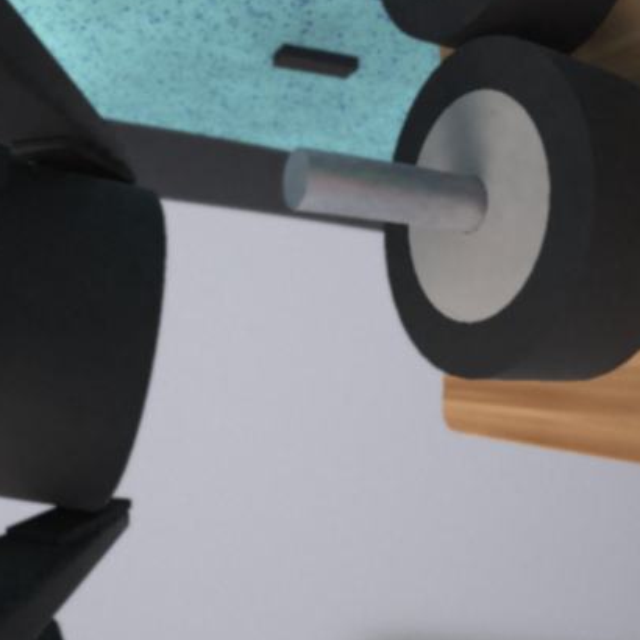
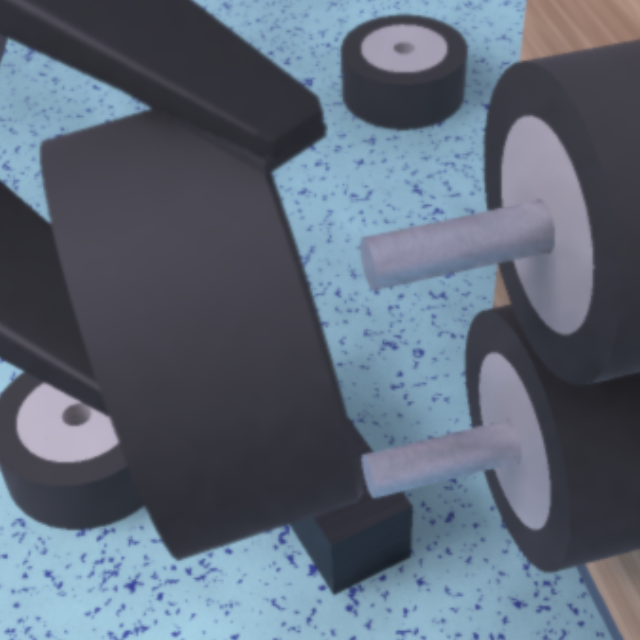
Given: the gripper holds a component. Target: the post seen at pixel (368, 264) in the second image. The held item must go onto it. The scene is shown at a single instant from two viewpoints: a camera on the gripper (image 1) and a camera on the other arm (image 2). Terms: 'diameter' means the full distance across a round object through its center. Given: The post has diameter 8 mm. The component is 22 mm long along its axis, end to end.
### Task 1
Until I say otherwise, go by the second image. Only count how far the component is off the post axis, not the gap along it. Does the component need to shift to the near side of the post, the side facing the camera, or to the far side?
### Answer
far
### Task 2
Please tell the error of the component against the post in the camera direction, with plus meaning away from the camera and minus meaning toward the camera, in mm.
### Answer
-34.2 mm
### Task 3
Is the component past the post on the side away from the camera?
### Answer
No
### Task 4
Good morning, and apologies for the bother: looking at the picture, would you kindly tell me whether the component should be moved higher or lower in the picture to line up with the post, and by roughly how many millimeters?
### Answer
Higher, by 1.9 mm
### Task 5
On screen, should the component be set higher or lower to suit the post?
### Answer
higher
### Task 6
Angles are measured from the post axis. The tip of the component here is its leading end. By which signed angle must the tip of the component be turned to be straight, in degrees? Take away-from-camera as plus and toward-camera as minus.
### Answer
+5.1°
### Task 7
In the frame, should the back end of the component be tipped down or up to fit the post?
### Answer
up
